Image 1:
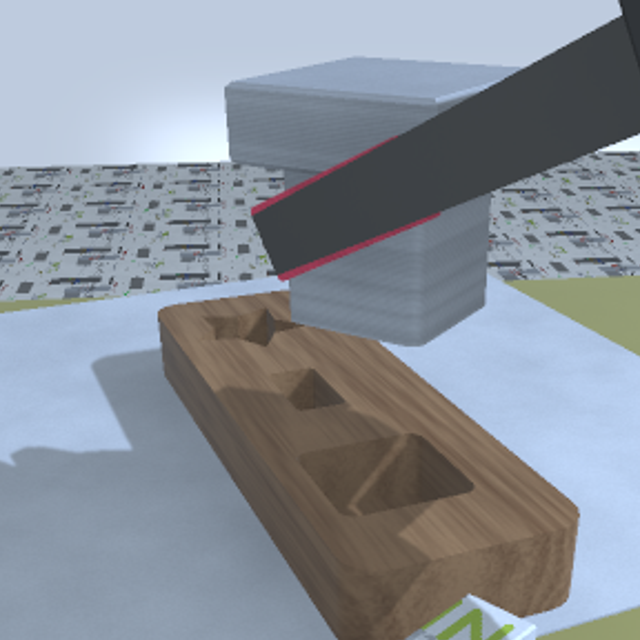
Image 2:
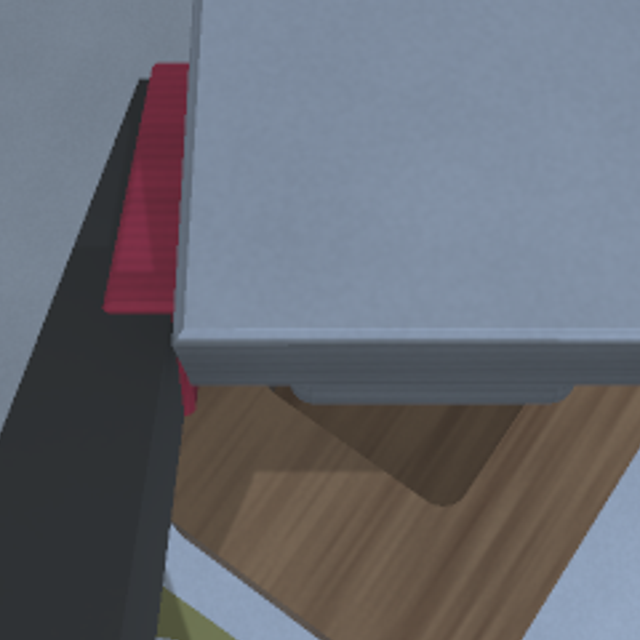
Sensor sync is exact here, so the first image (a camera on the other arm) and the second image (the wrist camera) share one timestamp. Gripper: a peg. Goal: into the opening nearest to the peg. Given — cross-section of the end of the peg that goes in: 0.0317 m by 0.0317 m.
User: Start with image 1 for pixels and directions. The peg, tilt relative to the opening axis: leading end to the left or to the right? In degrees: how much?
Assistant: Right, 1 degree
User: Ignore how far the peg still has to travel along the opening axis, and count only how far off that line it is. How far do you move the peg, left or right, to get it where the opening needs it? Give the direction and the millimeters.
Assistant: 0.9 mm left
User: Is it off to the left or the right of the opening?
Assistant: right
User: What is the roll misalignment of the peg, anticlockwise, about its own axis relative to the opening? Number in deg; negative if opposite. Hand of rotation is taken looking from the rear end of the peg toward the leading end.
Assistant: 35
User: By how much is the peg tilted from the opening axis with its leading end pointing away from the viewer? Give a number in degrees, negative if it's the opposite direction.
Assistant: 0
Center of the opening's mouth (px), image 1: [383, 472]
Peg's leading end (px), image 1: [389, 311]
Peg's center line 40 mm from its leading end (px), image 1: [390, 110]
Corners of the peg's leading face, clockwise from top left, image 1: [285, 320], [366, 280], [490, 302], [417, 349]
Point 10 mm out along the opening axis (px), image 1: [384, 433]
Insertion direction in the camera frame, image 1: [0.00, 0.85, 0.52]
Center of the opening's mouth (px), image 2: [417, 350]
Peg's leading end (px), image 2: [429, 267]
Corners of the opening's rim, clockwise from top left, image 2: [387, 198], [578, 322], [450, 517], [252, 378]
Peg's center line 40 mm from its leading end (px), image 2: [446, 116]
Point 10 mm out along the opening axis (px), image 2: [419, 330]
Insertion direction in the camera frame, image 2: [0.00, 0.41, 0.91]
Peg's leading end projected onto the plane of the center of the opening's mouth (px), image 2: [417, 357]
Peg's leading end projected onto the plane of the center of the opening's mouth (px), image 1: [387, 473]
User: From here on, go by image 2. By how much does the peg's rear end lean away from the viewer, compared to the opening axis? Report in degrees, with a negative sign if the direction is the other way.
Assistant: 0
